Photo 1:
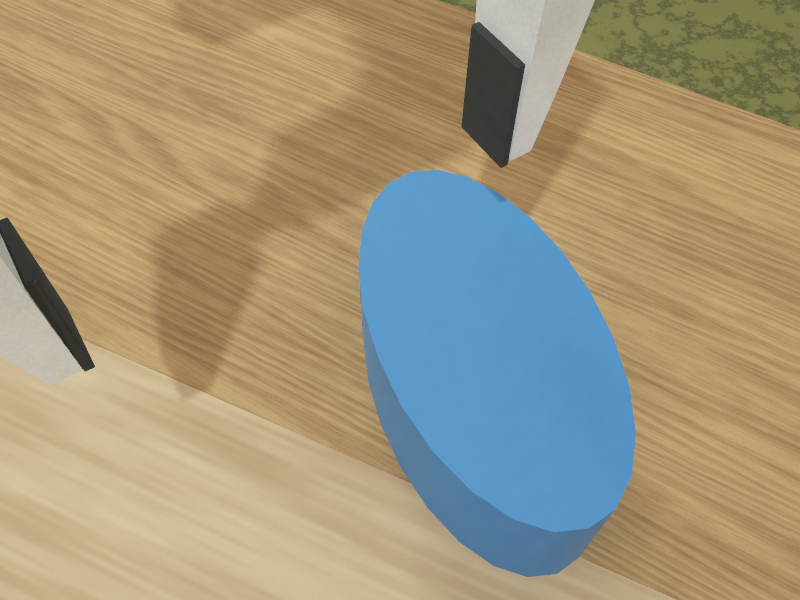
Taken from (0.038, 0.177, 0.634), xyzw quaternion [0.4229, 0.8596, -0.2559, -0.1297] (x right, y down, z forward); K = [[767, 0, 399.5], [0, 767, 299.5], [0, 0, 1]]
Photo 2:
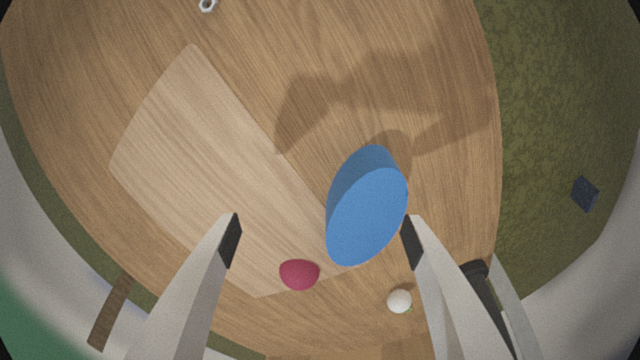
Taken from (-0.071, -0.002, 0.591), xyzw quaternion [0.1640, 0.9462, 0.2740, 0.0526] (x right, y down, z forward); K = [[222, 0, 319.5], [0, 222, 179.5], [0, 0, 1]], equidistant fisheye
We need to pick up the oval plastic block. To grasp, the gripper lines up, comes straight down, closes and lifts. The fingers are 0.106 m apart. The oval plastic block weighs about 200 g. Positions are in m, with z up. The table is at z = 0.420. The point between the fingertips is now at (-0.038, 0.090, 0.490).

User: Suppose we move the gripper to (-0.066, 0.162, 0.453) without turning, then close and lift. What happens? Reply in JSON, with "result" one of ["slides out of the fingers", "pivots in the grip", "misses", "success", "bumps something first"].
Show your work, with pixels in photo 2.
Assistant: Open fingertips: (319, 242) and (425, 238)
Their height above the table: 0.033 m
Way in: clear.
The fingers overlap it by 0.007 m from their tips.
Width at the pads: 0.055 m
Once gripped, the pads press on it about 10° from head-on.
Weight: about 200 g
Center of mass: (361, 211), 0.027 m horizontally from the middle of where it's gripped
The pads can hold that.
Answer: {"result": "success"}
